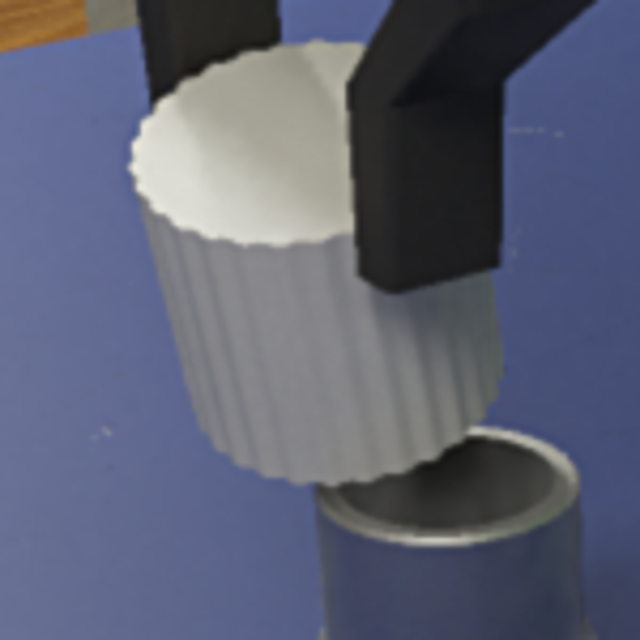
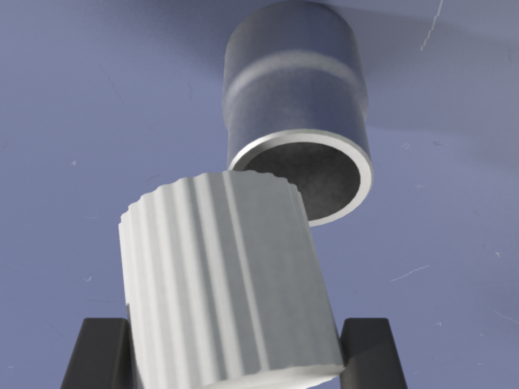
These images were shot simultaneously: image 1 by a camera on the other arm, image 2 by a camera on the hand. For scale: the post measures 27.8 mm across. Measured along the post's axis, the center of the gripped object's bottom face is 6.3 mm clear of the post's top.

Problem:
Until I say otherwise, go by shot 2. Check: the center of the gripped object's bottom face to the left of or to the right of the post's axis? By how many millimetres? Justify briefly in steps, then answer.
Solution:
Leading end at (212, 217), post at (299, 185)
Gap along the axis ≈ 6.3 mm
Pushed straight on, it lands at (214, 191)
Its miss has a component of 85.4 px to the left
Scale that way ≈ 5.26 px/mm
Offset = 85.4 / 5.26 = 16.2 mm
Final answer: 16.2 mm left
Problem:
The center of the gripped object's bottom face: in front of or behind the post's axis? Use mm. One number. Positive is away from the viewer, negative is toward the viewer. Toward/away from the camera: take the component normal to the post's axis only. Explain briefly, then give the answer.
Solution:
Shot 2: leading end at (212, 217), post at (299, 185)
Shot 1: leading end at (348, 378), post at (447, 479)
Let g be the gap along the axis, d the offset away from shot 2's camera, and s the offset to the right in shot 2
s ≈ -16.2 mm
In shot 2 it looks 4.9 mm out along the axis: 0.75 g + 0.65 d + 0.07 s = 4.9
In shot 1 it looks 11.3 mm out along the axis: 0.9 g - 0.22 d - 0.37 s = 11.3
Solving: g = 6.4 mm, d = 1.9 mm
Final answer: +1.9
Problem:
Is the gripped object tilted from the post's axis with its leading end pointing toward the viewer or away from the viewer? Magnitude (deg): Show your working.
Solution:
If it were straight, the gripped object would be seen about 52° from end-on
It's seen about 65° from end-on
Its rear end leans 65 - 52 = 13° away from the viewer, so its leading end points toward the viewer
Final answer: 13° toward
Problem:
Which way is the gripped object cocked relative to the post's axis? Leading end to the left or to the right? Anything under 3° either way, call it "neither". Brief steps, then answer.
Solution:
Leading end at (212, 217)
20 mm back along its center line: (231, 324)
If it were straight, that would be at (205, 316)
The difference has a component of 24.6 px to the right
At about 6.11 px/mm, that's 24.6 / 6.11 = 4.0 mm
Its rear end leans asin(4.0 / 20) = 12° that way, so its leading end points to the left
Final answer: Left
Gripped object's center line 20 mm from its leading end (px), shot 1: (318, 229)
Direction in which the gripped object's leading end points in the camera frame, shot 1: [0.05, 0.67, 0.74]
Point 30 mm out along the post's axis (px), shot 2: (309, 332)
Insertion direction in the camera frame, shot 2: [0.00, -0.76, 0.64]
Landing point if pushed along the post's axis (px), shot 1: (352, 431)
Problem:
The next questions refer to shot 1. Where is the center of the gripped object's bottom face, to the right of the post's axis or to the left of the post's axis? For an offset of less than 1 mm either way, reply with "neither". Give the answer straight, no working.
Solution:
Left
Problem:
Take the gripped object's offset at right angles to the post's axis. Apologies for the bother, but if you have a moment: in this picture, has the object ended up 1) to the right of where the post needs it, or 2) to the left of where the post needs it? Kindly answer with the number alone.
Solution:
2
